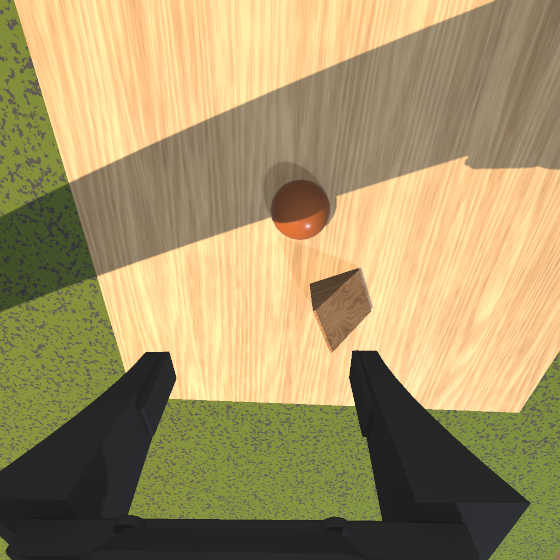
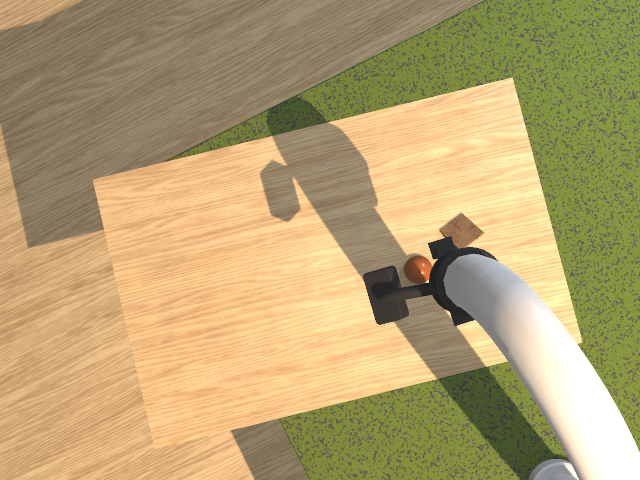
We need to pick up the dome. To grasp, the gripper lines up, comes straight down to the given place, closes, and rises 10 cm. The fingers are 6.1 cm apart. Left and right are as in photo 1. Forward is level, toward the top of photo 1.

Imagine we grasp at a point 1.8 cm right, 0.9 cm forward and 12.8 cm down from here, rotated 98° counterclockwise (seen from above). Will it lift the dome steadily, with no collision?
No.
